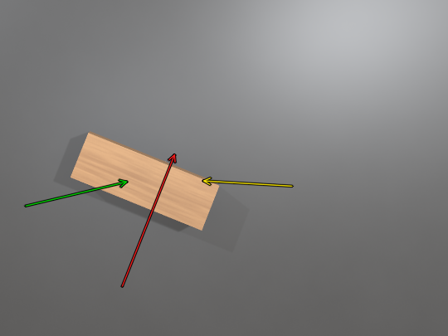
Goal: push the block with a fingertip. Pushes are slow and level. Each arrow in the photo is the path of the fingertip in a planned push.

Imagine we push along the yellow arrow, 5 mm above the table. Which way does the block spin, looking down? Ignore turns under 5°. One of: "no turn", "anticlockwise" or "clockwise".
no turn
